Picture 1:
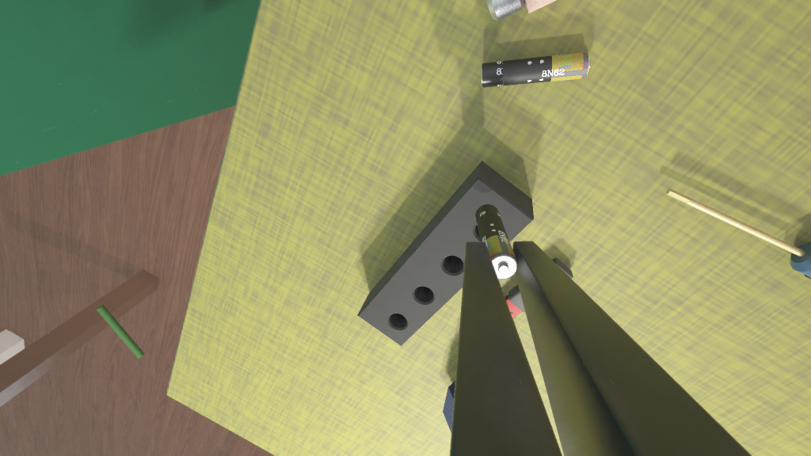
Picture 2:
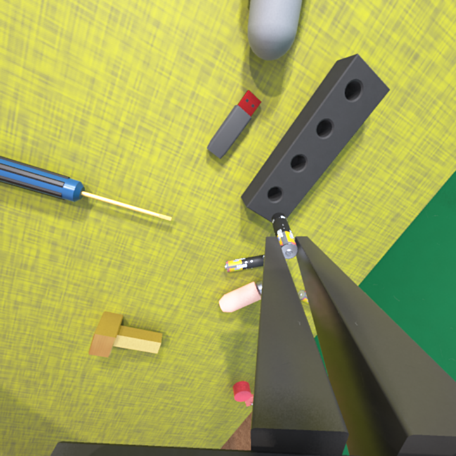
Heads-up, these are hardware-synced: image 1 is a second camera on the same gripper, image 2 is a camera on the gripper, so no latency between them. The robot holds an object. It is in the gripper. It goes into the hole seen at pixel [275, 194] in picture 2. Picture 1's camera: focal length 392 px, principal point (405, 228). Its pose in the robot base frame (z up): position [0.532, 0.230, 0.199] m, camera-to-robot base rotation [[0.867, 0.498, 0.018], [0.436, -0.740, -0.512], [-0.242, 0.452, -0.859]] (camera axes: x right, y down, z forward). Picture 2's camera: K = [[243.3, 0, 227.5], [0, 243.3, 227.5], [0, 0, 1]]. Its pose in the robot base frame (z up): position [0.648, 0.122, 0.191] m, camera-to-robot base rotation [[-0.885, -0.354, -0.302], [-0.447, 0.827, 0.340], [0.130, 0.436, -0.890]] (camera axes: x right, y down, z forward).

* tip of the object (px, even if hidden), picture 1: (486, 214)
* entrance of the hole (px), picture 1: (486, 231)
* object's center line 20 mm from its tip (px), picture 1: (493, 235)
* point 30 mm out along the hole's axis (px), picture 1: (481, 263)
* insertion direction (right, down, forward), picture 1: [0.24, -0.45, 0.86]
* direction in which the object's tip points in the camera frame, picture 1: [0.06, -0.45, 0.89]
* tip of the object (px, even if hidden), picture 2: (278, 218)
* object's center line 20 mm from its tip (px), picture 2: (282, 231)
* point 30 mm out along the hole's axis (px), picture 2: (289, 209)
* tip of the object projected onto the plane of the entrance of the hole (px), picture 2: (273, 212)
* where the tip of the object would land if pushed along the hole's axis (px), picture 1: (488, 204)

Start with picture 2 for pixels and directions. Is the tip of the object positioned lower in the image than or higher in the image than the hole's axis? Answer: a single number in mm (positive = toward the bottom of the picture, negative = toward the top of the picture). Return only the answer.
14

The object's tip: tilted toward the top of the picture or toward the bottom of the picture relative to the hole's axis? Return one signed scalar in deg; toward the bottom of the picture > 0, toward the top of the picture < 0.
-1

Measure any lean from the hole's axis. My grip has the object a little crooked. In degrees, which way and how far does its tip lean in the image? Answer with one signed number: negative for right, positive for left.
-11°

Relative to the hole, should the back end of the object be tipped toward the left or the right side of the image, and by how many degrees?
Toward the right side, 11 degrees
